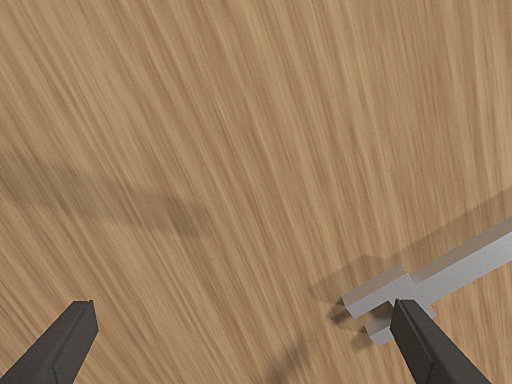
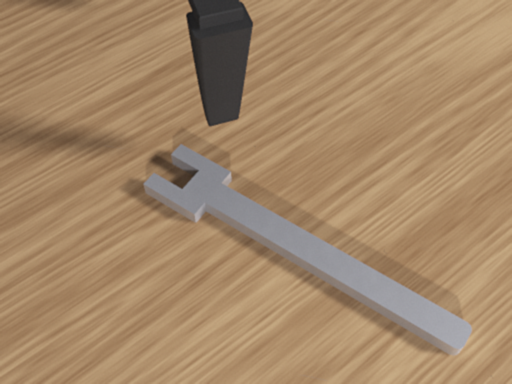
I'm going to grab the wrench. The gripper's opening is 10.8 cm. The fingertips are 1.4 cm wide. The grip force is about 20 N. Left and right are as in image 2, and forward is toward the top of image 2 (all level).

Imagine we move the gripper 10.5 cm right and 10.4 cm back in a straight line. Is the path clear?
Yes
